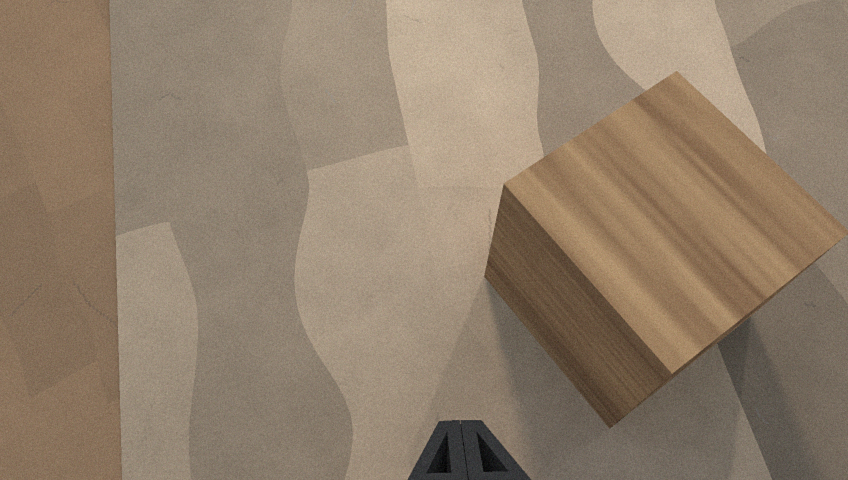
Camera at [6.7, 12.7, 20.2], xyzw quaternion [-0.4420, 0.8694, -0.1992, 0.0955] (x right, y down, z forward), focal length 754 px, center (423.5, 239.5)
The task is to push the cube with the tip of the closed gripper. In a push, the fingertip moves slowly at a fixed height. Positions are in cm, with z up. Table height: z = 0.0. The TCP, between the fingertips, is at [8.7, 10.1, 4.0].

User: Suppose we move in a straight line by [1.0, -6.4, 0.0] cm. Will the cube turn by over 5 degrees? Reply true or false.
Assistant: false

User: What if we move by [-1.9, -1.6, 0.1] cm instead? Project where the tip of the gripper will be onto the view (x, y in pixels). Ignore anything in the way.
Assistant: [575, 467]

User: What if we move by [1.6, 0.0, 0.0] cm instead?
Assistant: [416, 380]

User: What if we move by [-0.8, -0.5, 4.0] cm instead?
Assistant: [529, 413]
